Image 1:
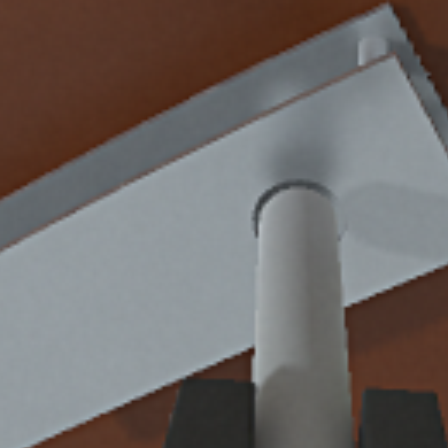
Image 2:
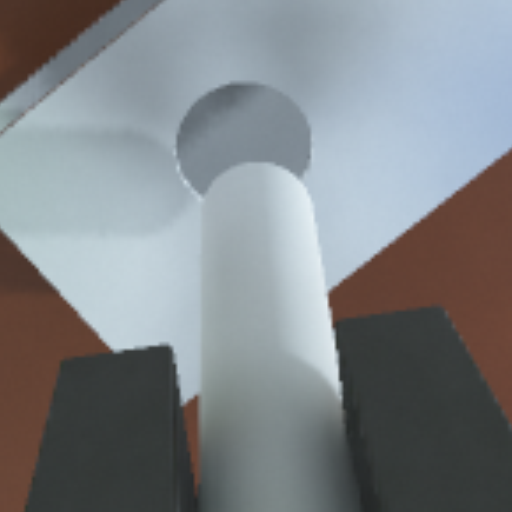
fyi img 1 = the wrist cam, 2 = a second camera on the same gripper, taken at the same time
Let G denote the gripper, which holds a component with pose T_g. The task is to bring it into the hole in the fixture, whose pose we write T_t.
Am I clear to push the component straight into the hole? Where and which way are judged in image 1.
Not yet. Tilt the component's rear end 3° away from the viewer, pivoting on its leading end. Move the component 4.5 mm away from the viewer. Then slide it straight in.

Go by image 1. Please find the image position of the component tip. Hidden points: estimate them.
x=298, y=217

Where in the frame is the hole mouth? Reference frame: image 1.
x=299, y=221

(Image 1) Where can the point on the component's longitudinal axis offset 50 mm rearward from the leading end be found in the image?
x=302, y=419

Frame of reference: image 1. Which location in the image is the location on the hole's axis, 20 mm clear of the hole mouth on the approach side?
x=295, y=293

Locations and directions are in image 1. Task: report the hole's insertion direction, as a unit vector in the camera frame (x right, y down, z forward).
[0.01, -0.68, 0.73]

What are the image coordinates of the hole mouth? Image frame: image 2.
x=244, y=149

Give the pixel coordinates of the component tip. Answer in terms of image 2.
x=256, y=209

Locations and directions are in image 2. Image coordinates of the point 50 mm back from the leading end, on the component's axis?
x=274, y=442

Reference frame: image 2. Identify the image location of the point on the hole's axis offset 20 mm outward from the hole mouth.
x=254, y=204

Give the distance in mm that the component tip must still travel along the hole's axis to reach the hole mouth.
6.8 mm

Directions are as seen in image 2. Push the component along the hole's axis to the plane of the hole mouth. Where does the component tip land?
x=253, y=190

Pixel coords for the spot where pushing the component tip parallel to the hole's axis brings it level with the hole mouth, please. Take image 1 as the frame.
x=299, y=195

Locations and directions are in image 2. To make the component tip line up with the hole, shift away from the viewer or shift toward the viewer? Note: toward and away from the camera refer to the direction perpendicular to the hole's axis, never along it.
toward

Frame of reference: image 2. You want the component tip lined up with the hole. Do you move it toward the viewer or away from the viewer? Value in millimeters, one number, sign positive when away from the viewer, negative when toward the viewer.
-4.5
